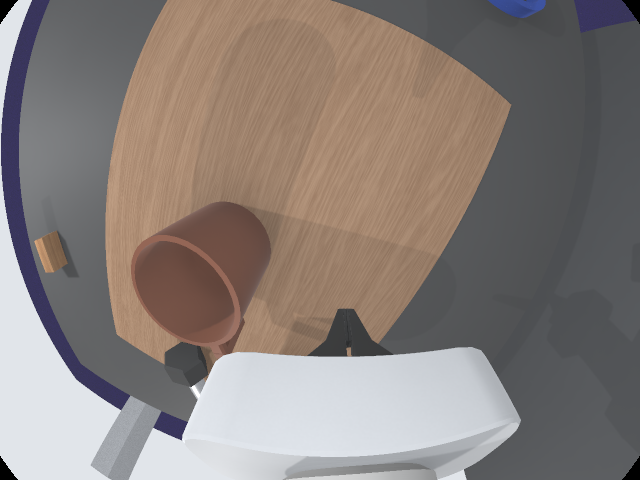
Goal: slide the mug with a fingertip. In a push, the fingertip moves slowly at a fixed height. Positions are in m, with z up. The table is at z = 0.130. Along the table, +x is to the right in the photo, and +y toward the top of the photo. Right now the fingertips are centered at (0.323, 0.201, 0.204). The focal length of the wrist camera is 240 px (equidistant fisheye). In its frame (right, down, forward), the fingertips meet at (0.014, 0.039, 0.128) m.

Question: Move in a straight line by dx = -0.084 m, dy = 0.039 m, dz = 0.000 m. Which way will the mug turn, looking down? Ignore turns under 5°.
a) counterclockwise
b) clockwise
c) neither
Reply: a

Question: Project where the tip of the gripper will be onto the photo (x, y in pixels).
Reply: (190, 243)

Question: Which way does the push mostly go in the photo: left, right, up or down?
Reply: left

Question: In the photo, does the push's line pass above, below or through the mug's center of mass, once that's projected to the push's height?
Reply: Above it

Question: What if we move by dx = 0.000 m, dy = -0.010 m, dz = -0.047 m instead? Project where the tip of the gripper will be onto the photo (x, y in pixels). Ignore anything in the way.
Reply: (341, 283)

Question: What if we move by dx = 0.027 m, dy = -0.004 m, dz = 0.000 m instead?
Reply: (391, 316)

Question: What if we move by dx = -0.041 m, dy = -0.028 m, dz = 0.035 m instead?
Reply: (266, 389)

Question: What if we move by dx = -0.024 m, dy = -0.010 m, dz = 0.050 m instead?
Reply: (291, 397)

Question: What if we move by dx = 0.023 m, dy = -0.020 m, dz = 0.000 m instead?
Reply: (381, 336)

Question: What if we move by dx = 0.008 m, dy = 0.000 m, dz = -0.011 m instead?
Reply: (357, 300)

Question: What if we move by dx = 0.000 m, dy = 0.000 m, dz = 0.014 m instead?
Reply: (347, 328)

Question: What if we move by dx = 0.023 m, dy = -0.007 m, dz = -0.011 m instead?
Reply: (380, 309)
